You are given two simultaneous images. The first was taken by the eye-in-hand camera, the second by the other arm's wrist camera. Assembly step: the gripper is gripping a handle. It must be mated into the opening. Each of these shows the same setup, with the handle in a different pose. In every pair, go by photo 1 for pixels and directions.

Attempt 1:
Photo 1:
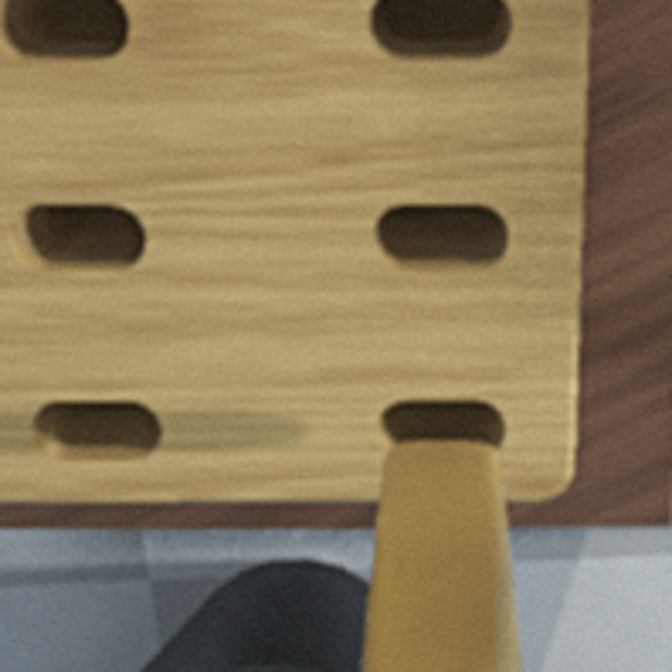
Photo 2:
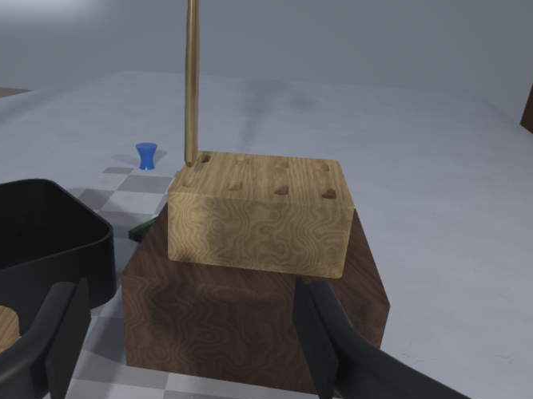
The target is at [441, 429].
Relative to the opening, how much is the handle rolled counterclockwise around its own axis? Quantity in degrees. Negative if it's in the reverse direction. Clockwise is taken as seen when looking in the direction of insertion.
0
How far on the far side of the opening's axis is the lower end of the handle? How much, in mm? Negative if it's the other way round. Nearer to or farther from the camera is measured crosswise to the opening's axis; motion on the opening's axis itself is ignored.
0
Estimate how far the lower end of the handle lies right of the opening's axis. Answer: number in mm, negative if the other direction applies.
0
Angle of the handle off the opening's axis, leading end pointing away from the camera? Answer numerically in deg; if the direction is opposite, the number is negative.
0
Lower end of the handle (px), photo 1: [441, 454]
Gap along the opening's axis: 10 mm

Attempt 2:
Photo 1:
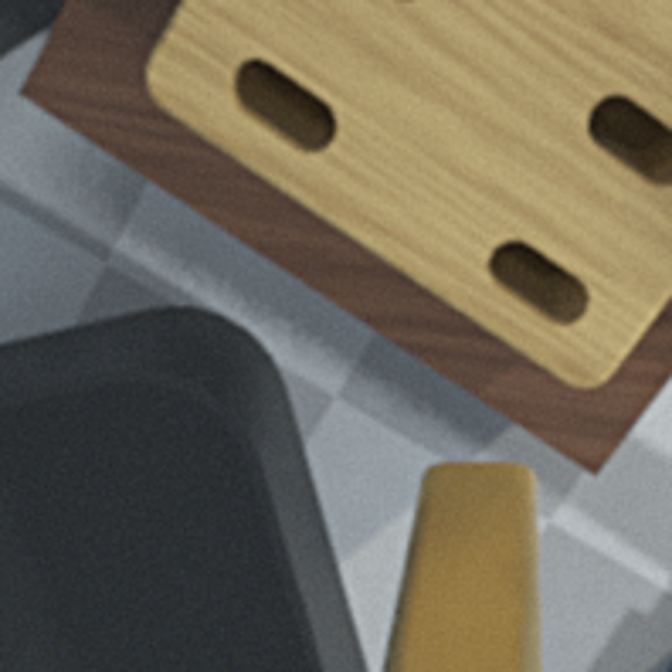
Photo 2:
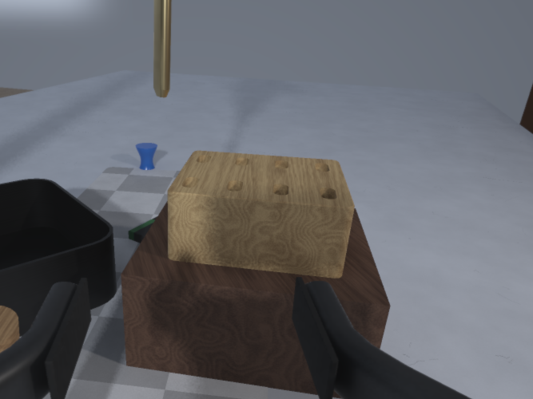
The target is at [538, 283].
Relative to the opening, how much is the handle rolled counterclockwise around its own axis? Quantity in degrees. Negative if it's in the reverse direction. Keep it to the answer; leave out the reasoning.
+34
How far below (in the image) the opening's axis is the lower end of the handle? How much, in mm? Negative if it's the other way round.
+13
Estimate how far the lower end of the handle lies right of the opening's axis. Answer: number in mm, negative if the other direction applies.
-9
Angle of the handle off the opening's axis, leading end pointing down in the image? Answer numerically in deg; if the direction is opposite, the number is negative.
+2
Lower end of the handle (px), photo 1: [479, 474]
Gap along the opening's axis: 45 mm

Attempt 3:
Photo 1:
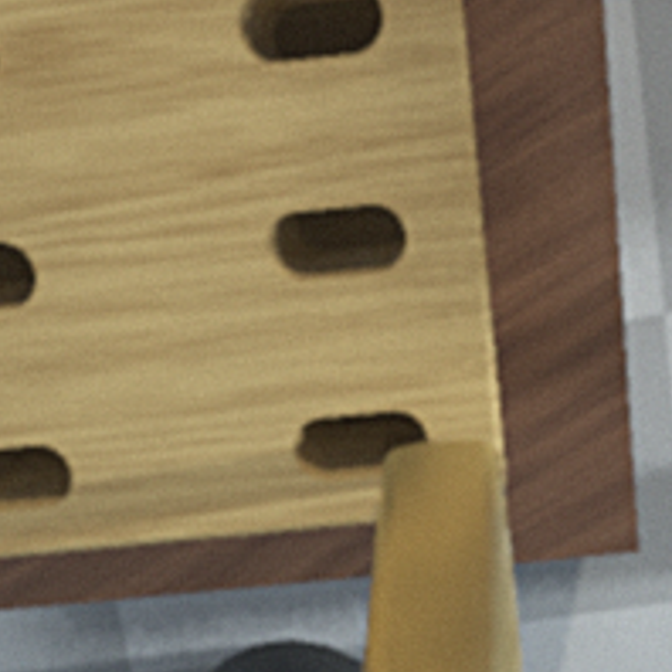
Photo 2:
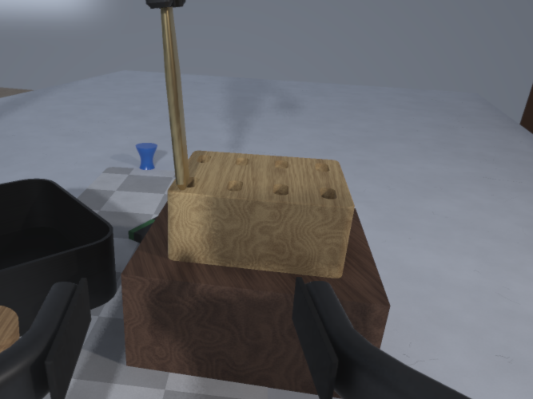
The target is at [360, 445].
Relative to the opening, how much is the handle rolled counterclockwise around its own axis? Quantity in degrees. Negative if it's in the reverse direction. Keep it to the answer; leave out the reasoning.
0
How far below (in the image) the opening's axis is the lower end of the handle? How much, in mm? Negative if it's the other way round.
+1
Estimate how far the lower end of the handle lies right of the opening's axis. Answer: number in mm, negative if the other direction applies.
+10
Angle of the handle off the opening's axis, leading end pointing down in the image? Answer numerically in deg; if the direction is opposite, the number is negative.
-6
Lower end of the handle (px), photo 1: [441, 454]
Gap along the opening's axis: 0 mm

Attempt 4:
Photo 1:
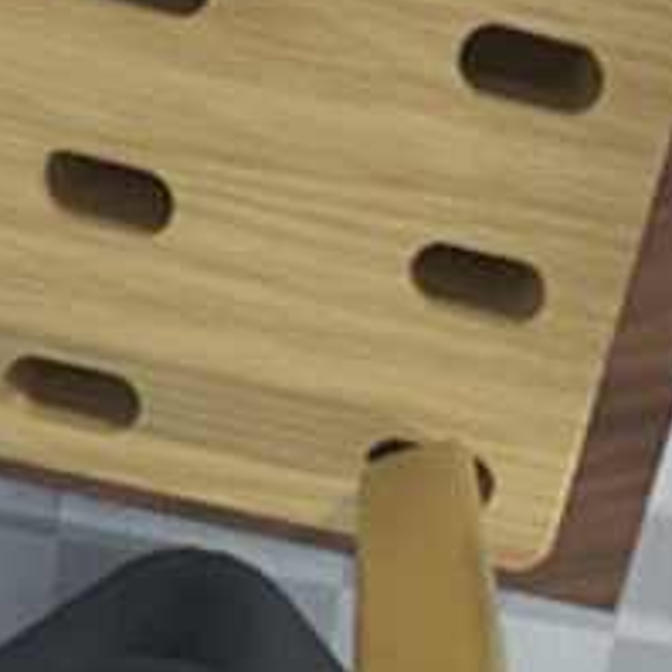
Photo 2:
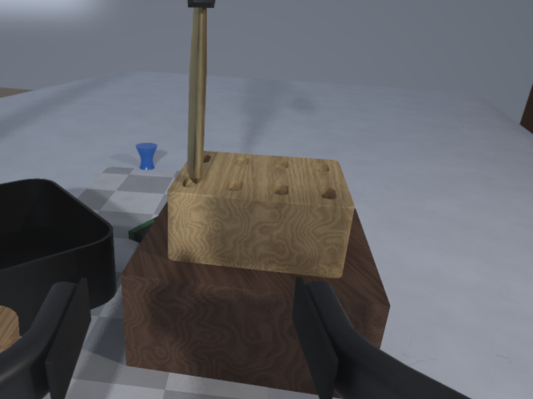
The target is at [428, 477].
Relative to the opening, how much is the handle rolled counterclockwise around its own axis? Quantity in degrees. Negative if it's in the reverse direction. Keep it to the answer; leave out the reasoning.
+32
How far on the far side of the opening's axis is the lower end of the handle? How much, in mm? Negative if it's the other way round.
-2
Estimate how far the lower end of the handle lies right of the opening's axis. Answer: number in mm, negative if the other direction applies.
-2
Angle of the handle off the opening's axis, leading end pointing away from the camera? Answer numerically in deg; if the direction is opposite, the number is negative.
+1
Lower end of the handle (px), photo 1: [415, 461]
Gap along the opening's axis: 0 mm

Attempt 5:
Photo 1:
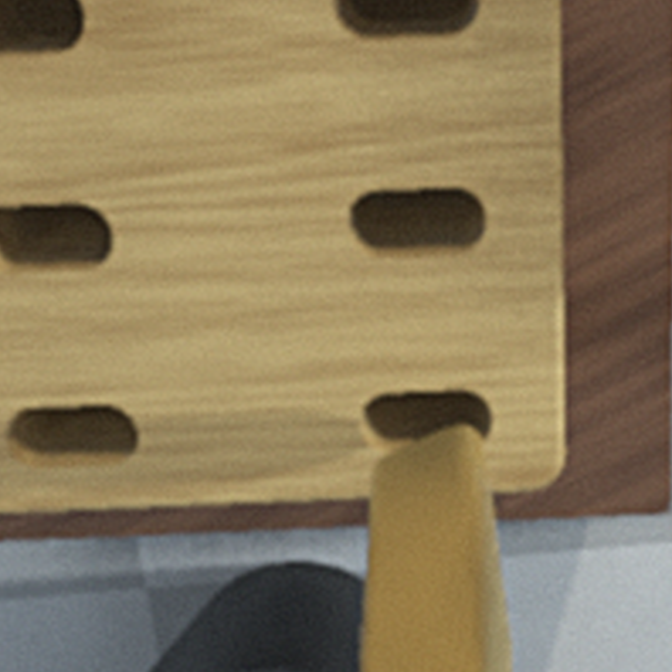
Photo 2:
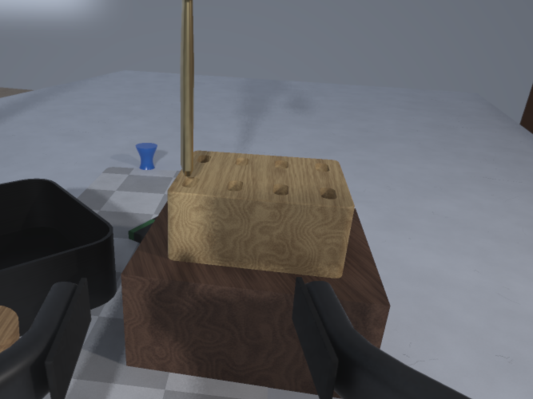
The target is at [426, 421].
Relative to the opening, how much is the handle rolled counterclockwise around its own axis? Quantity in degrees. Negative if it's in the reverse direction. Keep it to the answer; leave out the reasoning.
+21
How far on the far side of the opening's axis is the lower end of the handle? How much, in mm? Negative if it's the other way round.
+2
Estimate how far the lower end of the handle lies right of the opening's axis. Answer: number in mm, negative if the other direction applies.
0
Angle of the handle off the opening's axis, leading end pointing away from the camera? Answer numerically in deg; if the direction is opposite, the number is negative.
0
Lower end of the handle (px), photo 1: [427, 450]
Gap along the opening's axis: 5 mm

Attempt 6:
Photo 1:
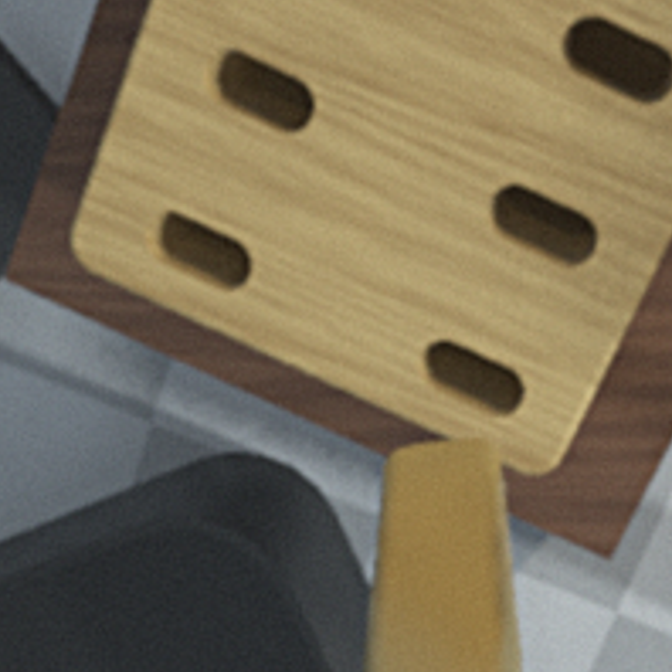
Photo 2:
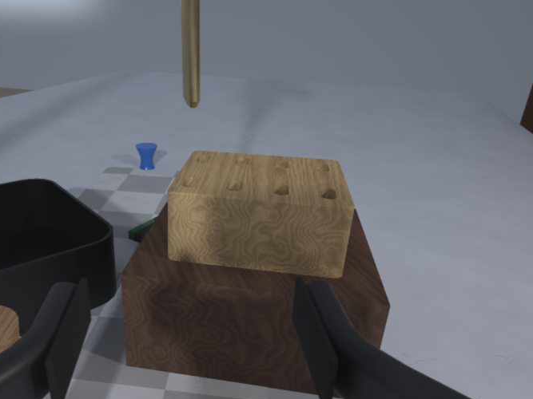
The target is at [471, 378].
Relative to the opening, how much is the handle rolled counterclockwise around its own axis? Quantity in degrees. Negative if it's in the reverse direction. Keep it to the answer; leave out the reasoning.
+33
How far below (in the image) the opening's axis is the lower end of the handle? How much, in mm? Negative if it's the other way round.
0
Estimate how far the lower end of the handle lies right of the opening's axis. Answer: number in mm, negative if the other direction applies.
0
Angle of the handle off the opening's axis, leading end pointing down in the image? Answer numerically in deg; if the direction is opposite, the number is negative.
-3
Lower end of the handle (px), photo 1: [441, 454]
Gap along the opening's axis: 42 mm
